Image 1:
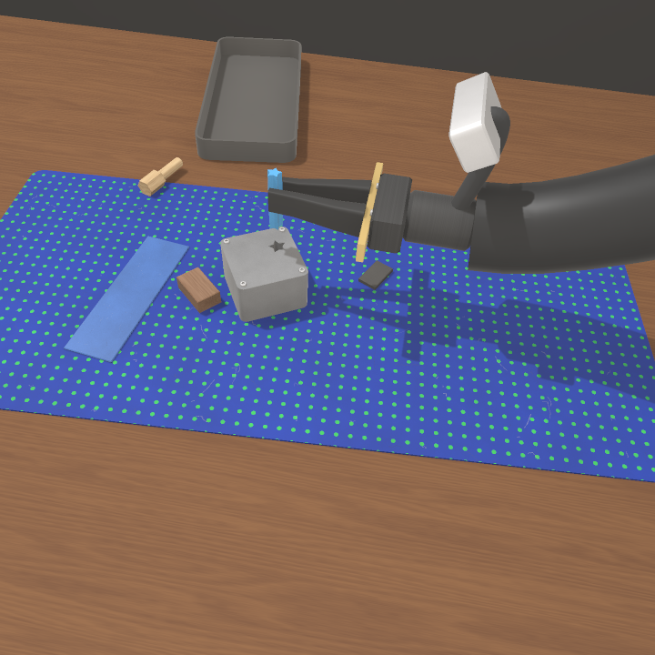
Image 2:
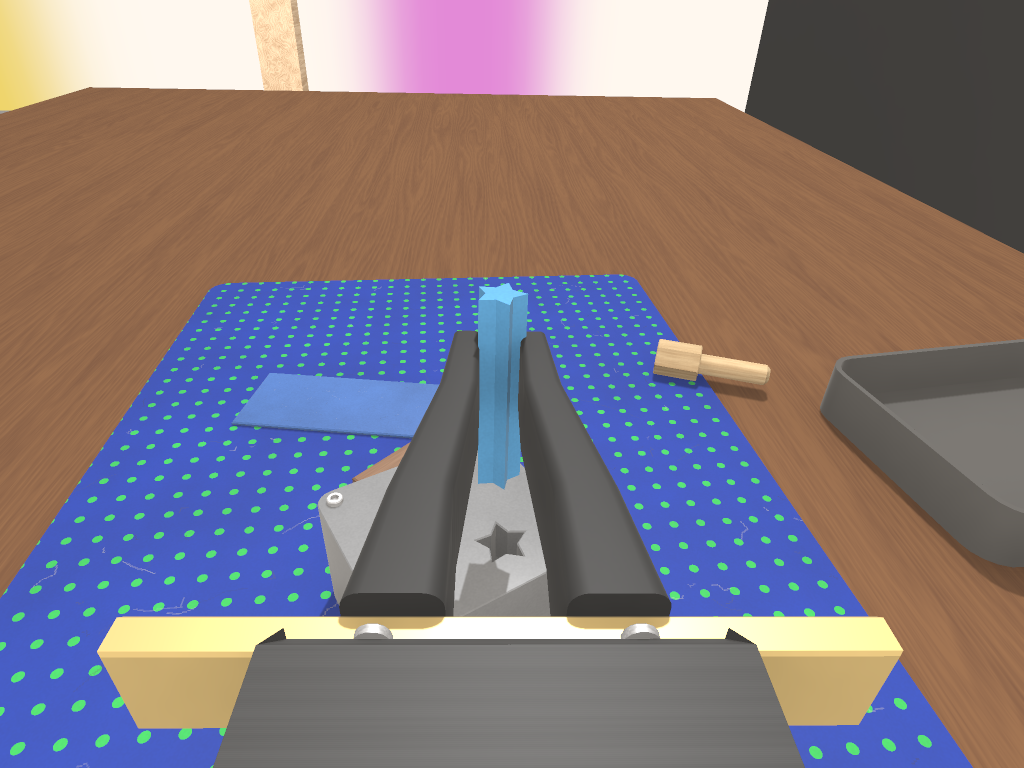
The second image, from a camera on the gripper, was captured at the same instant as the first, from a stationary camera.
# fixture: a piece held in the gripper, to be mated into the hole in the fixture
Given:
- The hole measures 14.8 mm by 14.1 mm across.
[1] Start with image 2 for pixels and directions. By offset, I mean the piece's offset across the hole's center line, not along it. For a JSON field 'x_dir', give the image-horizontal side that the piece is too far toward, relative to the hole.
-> left
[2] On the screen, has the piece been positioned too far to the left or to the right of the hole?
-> It has been positioned too far to the left.
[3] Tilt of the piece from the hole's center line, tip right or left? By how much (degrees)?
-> 0°
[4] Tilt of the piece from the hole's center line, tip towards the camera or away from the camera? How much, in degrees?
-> 0°
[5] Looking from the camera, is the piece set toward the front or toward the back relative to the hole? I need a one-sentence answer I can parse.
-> It is set toward the back.
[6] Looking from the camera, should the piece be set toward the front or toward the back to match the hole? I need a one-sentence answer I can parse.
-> It should be set toward the front.
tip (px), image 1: (275, 225)
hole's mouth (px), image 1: (277, 246)
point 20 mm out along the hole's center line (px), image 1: (277, 228)
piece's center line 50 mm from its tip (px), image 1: (274, 176)
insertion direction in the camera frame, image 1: [-0.05, 0.64, 0.77]
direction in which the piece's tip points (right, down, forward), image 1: [-0.05, 0.64, 0.77]
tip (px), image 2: (496, 474)
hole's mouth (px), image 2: (502, 541)
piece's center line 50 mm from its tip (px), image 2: (500, 309)
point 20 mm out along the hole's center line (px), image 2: (504, 491)
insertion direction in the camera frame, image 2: [-0.02, 0.84, 0.54]
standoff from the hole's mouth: 25.2 mm
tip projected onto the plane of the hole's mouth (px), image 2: (495, 539)
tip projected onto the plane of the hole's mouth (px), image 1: (276, 247)
